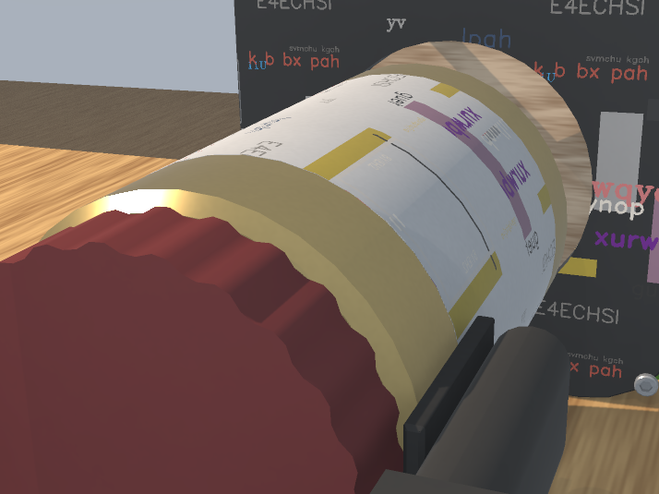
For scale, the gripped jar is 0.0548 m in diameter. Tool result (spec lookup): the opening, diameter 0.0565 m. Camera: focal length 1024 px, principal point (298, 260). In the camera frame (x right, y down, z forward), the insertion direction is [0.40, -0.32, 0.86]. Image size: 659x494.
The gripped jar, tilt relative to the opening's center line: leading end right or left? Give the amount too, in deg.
0°
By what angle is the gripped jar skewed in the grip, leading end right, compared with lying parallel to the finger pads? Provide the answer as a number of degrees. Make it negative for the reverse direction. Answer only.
0
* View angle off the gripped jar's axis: 24°
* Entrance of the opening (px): (448, 182)
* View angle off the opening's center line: 22°
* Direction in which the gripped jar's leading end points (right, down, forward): [0.40, -0.32, 0.86]
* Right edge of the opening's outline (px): (591, 199)
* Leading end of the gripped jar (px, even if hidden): (419, 210)
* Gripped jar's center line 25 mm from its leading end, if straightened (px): (373, 253)
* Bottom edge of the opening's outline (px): (441, 310)
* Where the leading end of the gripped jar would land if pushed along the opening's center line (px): (448, 182)
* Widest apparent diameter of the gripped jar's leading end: 273 px
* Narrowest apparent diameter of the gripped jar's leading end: 250 px
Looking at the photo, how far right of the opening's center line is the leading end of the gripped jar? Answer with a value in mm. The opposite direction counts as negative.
0
